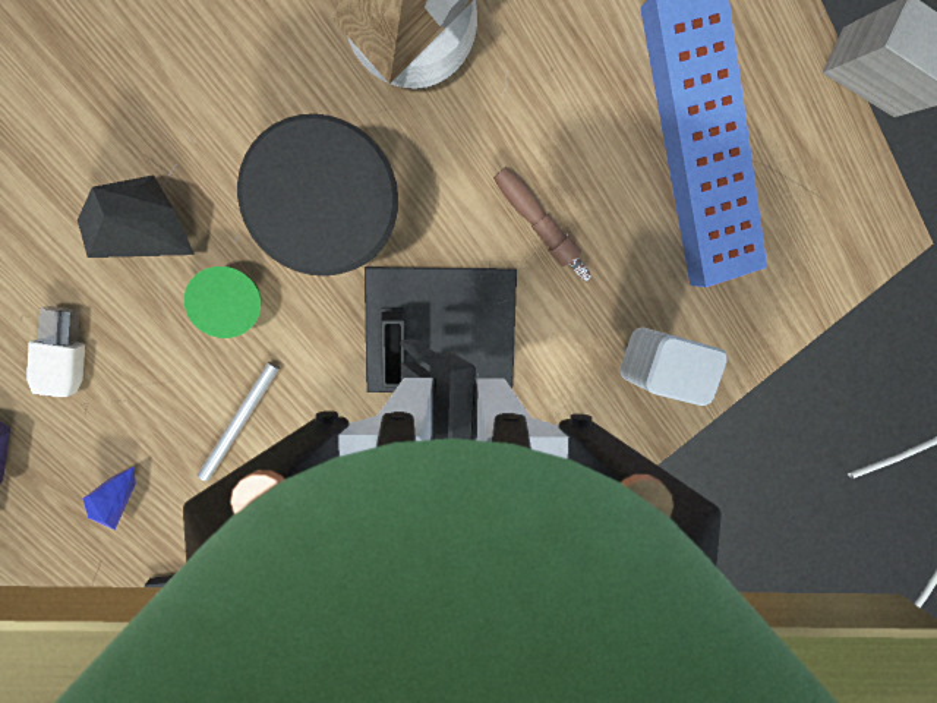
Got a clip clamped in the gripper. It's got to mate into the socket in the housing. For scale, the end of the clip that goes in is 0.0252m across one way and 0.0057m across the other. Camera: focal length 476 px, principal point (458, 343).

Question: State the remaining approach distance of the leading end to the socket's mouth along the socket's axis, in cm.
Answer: Hard to tell from nearly end-on: probably 0.7 to 2.9 cm. A side view would help.
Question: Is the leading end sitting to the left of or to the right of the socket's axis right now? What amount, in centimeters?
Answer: Right, 0.5 cm
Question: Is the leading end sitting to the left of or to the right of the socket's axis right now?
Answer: Right
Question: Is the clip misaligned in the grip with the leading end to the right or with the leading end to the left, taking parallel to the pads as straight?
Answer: Left
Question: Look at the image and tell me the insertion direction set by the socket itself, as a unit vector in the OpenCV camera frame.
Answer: [-0.15, -0.18, 0.97]
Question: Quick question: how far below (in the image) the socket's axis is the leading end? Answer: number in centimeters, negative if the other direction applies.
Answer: 0.2
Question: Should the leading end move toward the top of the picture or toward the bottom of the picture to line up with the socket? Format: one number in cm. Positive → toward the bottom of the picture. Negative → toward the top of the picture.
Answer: -0.2
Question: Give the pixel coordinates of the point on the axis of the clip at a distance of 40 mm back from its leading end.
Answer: (454, 404)
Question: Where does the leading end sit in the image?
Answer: (407, 367)
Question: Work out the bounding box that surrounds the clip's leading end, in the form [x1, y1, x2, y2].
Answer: [400, 338, 414, 395]
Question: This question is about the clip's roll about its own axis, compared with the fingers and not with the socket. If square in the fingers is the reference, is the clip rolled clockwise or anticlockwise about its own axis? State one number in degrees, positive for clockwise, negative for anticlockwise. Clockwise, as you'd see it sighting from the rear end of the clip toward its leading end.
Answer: 2
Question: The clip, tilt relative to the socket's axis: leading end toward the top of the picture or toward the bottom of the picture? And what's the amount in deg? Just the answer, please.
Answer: Up, 5°
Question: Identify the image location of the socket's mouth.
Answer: (393, 354)
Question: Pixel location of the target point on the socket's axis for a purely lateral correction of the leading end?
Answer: (393, 363)
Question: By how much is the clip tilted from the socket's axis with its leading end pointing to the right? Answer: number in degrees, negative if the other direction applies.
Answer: -19
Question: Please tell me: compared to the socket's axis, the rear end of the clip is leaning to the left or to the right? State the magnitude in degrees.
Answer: Right, 19°
